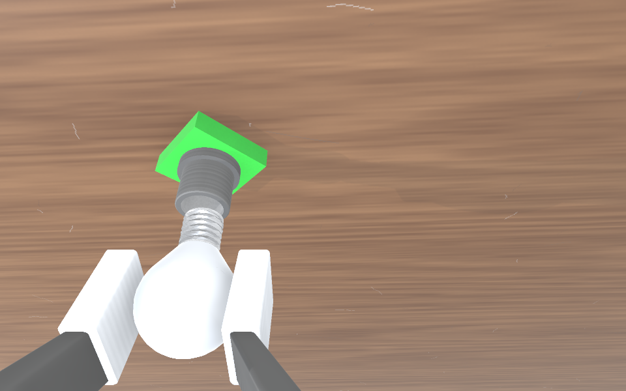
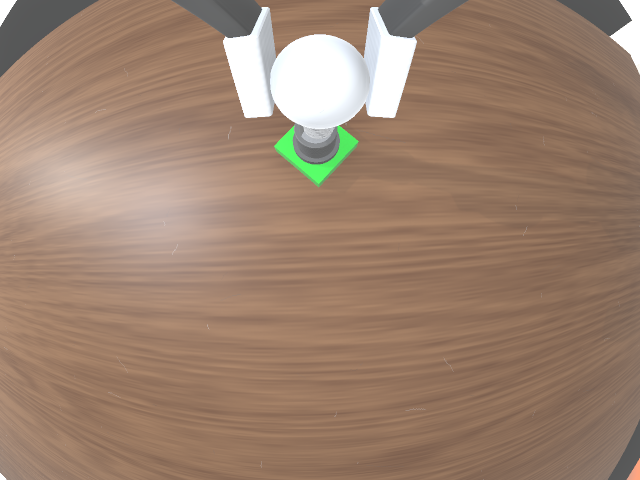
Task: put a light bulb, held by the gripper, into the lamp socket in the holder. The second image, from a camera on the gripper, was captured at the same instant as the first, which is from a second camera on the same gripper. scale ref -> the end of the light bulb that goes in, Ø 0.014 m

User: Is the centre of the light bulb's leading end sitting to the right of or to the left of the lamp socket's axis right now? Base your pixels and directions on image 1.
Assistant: Right

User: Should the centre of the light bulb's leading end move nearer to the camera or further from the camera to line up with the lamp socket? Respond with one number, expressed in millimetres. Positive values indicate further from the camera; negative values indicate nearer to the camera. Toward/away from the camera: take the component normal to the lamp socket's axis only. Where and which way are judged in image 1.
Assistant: -0.2

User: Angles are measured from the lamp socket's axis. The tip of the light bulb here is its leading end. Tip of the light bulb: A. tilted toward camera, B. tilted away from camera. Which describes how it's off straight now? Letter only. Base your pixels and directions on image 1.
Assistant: B
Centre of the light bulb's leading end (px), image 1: [204, 218]
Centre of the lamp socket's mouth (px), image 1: [202, 208]
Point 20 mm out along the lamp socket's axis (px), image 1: [192, 257]
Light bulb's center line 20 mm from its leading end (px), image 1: [195, 268]
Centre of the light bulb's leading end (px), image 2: [318, 125]
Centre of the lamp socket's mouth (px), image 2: [315, 127]
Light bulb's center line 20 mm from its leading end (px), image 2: [319, 100]
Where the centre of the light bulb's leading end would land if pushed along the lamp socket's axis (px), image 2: [318, 129]
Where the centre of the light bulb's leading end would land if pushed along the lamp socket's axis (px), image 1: [206, 209]

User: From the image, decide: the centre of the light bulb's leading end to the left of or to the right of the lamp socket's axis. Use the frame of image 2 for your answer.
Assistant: Right

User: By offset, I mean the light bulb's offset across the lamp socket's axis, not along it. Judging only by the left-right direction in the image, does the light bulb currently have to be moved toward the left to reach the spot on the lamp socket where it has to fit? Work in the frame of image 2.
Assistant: Yes
